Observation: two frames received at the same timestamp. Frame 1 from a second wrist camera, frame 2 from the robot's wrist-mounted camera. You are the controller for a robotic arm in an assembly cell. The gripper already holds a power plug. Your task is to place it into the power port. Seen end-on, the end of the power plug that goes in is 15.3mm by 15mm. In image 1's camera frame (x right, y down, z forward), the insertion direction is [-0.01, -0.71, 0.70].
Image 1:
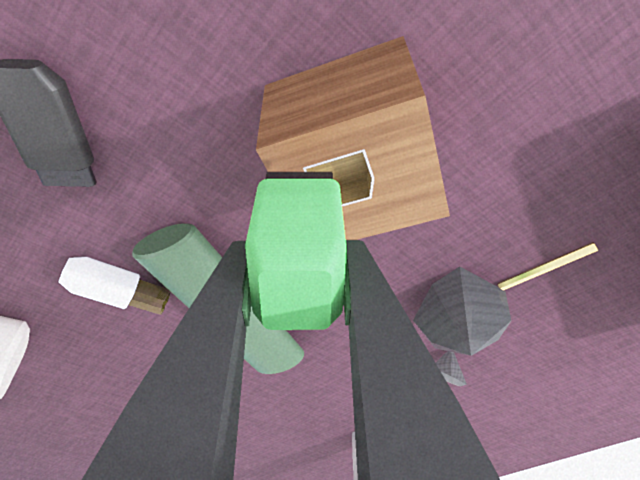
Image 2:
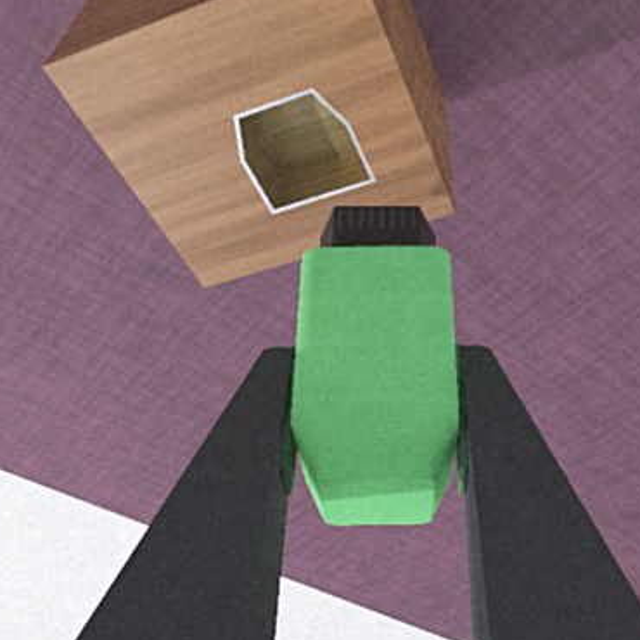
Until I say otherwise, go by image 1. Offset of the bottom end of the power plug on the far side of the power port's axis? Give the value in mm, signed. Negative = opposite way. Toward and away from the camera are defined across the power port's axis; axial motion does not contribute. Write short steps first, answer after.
Image 1: tip at [300, 199], power port at [342, 182]
Image 2: tip at [378, 242], power port at [299, 152]
Let g be the gap along the axis, d the offset away from image 1's camera, and s the offset to the right in image 1
s ≈ -11.0 mm
In image 1 it looks 3.2 mm out along the axis: 0.63 g + 0.78 d + 0.05 s = 3.2
In image 2 it looks 9.7 mm out along the axis: 0.54 g - 0.81 d + 0.22 s = 9.7
Solving: g = 13.4 mm, d = -6.0 mm
Answer: -6.0
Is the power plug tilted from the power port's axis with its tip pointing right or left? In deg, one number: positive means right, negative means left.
0
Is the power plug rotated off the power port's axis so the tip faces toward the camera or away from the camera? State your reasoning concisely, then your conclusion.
Tip at [300, 199]
30 mm back along its center line: [296, 277]
If it were straight, that would be at [298, 300]
The difference has a component of 19.9 px toward the camera
At about 3.25 px/mm, that's 19.9 / 3.25 = 6.1 mm
Its back end leans asin(6.1 / 30) = 12° that way, so its tip points away from the camera
Answer: away
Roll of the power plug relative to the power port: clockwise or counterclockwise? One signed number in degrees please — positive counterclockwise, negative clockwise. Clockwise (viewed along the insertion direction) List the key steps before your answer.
Across its tip, its midline runs from [268, 199] to [331, 199]
Matched to the power port, that would run from [271, 208] to [330, 189]
So it's rolled about 20° clockwise
Answer: -20
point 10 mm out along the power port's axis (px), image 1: [344, 206]
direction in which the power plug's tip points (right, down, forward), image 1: [-0.01, -0.56, 0.83]
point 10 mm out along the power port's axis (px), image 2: [292, 193]
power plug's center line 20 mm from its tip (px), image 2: [377, 371]
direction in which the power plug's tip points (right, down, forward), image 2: [-0.02, -0.84, 0.54]
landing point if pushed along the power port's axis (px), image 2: [379, 185]
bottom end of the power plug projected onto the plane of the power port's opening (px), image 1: [300, 165]
